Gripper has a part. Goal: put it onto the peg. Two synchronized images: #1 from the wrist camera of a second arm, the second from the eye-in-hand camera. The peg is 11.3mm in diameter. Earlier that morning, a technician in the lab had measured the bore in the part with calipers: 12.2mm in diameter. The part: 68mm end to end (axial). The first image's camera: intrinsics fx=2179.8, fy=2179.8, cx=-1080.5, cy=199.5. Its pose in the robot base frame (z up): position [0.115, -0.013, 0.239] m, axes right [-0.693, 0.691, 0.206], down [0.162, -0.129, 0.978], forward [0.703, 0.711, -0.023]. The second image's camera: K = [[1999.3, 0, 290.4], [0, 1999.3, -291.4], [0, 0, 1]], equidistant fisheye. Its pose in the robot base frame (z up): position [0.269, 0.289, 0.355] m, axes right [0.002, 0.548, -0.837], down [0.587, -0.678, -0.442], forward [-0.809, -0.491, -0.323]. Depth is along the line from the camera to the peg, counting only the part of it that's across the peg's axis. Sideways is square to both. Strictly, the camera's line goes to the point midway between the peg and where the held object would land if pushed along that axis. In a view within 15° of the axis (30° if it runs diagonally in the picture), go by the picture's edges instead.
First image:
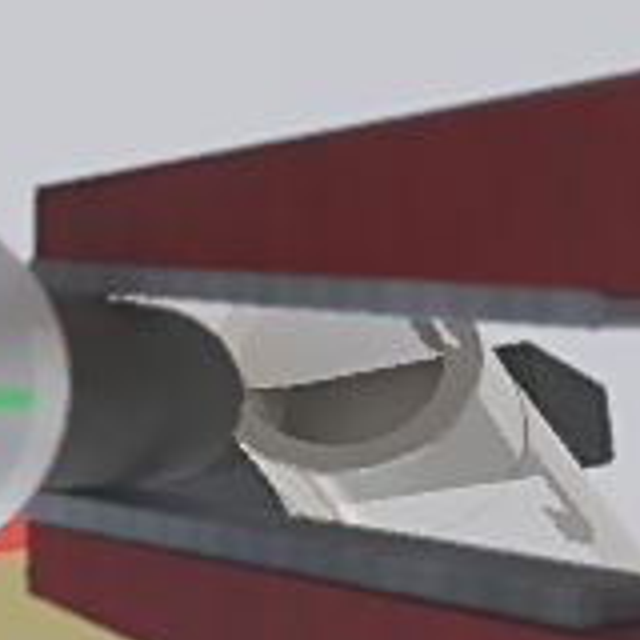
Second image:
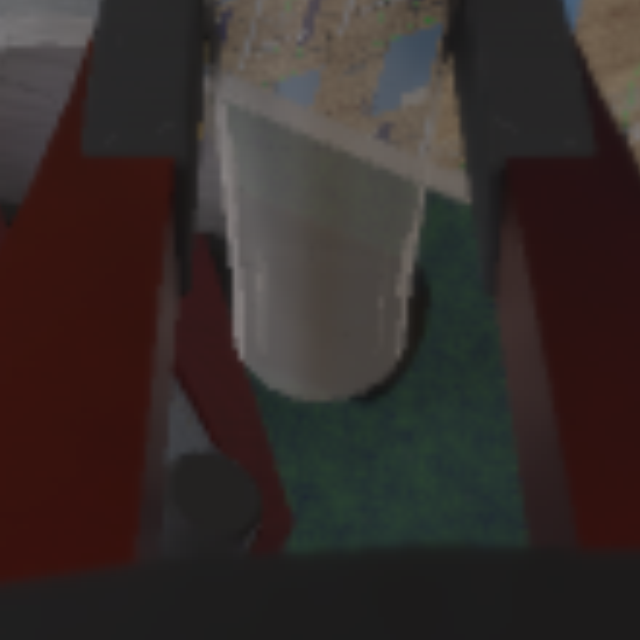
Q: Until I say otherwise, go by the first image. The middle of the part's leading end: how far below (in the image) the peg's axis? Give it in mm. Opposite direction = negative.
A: -3

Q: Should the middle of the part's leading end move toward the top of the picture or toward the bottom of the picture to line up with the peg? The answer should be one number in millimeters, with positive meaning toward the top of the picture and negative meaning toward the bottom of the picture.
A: -3

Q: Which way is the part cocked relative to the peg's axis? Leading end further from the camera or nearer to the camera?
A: Further

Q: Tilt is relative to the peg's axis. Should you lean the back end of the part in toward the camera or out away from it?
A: away

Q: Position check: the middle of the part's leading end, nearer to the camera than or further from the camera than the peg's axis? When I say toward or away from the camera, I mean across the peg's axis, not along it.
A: Nearer

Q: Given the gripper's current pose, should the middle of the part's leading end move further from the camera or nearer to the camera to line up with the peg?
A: Further

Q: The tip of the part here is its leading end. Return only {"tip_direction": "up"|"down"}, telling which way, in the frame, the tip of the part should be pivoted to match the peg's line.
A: {"tip_direction": "down"}

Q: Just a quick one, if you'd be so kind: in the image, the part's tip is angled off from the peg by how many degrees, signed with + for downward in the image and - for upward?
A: -20.6°

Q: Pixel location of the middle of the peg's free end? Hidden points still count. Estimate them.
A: [145, 393]

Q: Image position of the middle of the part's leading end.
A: [338, 362]

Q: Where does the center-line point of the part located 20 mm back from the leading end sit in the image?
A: [412, 464]

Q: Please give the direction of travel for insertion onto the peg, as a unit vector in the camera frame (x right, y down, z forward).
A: [-0.72, -0.08, -0.69]

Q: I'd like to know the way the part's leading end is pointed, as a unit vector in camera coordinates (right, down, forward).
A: [-0.67, -0.43, -0.61]

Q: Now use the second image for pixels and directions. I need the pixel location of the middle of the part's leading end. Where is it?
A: [319, 331]

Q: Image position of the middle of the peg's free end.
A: [214, 493]

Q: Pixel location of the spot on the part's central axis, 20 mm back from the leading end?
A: [323, 204]

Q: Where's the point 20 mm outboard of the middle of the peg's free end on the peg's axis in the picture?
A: [284, 392]

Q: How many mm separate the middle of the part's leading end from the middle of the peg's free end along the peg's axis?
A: 24 mm

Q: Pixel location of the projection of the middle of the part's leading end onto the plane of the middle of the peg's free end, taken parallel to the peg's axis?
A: [234, 455]

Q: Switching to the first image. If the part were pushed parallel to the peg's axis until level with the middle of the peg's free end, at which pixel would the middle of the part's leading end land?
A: [232, 351]
